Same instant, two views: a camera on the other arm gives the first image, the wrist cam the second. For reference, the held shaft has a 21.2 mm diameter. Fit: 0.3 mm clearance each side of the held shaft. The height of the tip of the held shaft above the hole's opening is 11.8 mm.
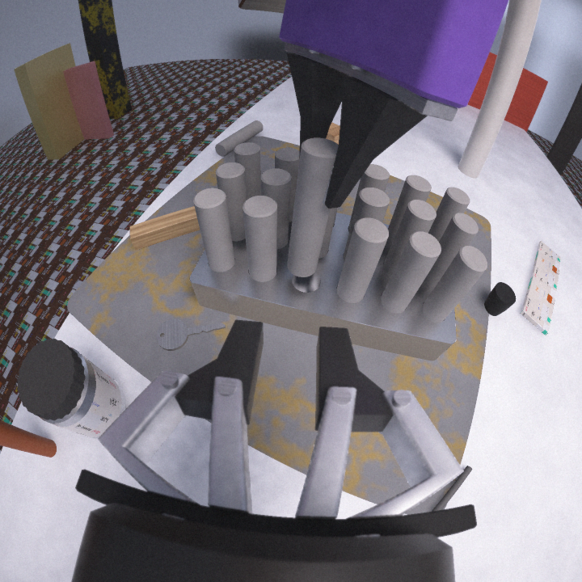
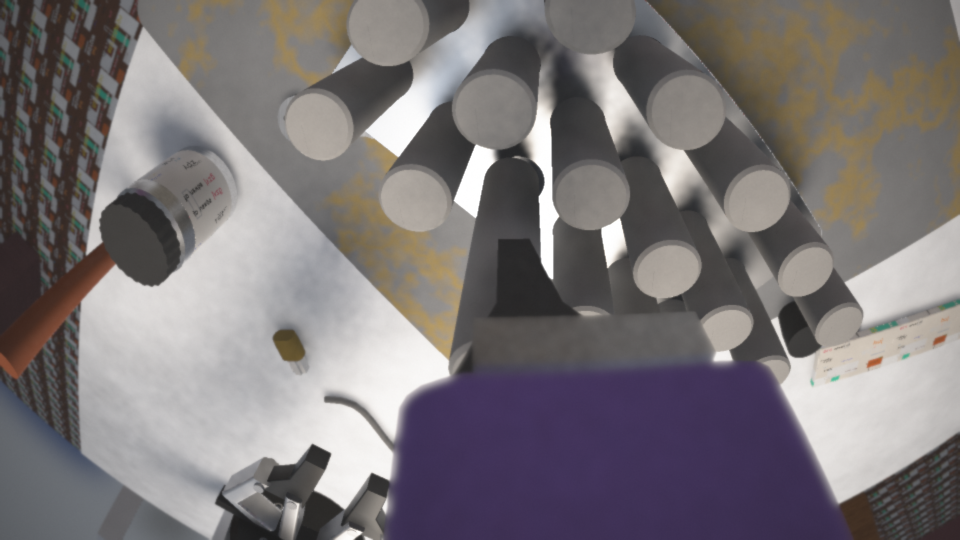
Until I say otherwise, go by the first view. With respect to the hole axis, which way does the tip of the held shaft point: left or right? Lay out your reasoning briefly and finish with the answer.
Tip at [301, 266]
50 mm back along its center line: [310, 213]
If it were straight, that would be at [307, 213]
The difference has a component of 3.3 px right
At about 1.67 px/mm, that's 3.3 / 1.67 = 2.0 mm
Its back end leans asin(2.0 / 50) = 2° that way, so its tip points left
Answer: Left
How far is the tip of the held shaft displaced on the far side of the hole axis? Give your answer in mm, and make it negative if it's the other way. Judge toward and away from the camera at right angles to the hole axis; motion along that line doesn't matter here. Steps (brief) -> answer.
The first view: tip at [301, 266], hole at [306, 280]
The second view: tip at [511, 181], hole at [518, 181]
Let g be the gap along the axis, d the offset away from the first view's camera, and s the offset to the right in the first view
s ≈ -4.8 mm
In the first view it looks 9.5 mm out along the axis: 0.6 g + 0.8 d + 0.01 s = 9.5
In the second view it looks 0.6 mm out along the axis: 0.42 g - 0.8 d + 0.43 s = 0.6
Solving: g = 12.0 mm, d = 3.0 mm
Answer: 3.0
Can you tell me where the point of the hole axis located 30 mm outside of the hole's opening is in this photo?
[310, 253]
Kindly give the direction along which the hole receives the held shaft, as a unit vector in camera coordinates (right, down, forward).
[-0.05, 0.58, 0.82]
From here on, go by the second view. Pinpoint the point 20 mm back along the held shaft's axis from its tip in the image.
[509, 206]
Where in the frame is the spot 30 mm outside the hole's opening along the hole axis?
[513, 216]
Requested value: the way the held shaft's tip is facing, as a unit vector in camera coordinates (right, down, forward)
[0.09, -0.59, 0.80]
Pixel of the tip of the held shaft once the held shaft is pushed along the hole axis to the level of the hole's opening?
[513, 169]
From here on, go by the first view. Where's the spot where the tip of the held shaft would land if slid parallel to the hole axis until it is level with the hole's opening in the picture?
[300, 276]
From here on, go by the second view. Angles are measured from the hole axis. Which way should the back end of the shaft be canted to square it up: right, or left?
It should be canted left.
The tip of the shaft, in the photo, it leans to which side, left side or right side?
left
